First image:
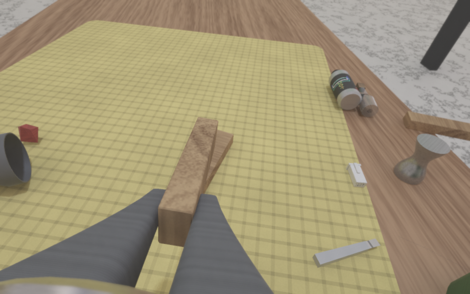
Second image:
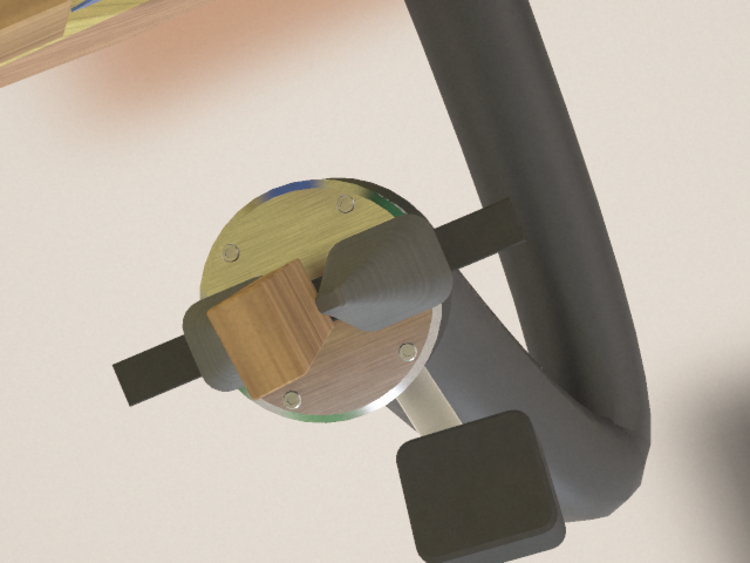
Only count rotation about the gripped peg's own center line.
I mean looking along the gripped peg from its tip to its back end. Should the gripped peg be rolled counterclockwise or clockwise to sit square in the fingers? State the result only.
Clockwise
